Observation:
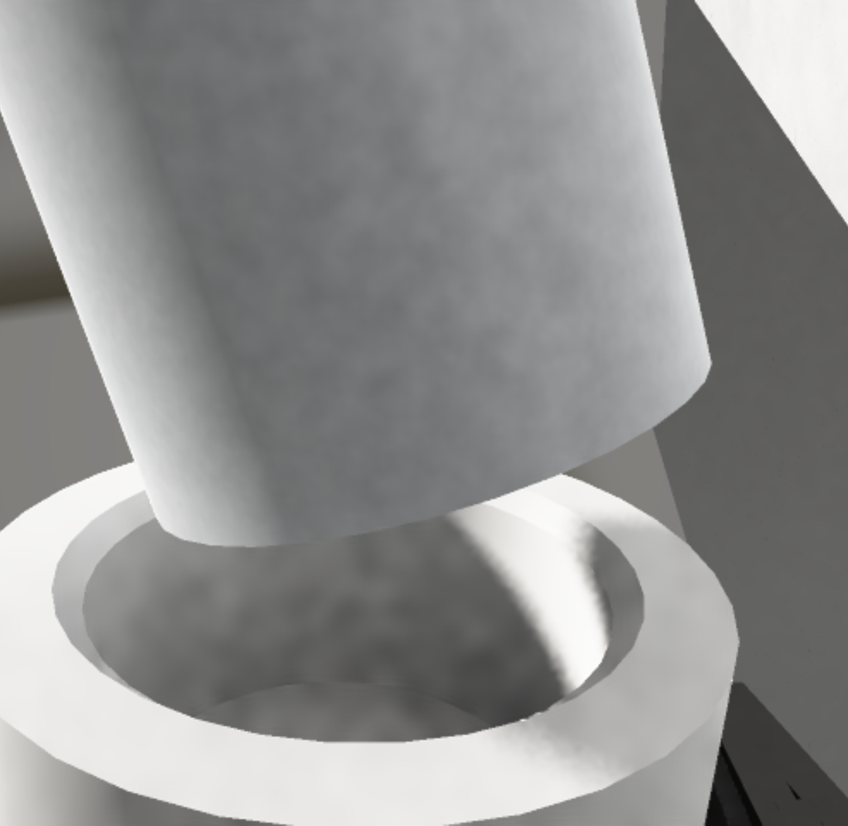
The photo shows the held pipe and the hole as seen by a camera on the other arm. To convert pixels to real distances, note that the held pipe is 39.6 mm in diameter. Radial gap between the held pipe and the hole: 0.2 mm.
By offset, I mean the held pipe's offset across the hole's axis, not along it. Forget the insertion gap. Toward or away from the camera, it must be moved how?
Away from the camera
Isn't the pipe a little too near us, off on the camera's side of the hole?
Yes
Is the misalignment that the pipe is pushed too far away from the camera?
No
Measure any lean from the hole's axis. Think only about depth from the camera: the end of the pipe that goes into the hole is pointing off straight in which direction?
Toward the camera
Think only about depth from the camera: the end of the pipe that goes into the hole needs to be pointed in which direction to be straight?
Away from the camera
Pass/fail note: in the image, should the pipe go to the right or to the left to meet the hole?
To the left
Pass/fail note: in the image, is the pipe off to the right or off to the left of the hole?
Off to the right
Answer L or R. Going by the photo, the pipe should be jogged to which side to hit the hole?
L
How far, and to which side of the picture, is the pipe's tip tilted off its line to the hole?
19° to the right
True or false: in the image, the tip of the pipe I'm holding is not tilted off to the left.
True
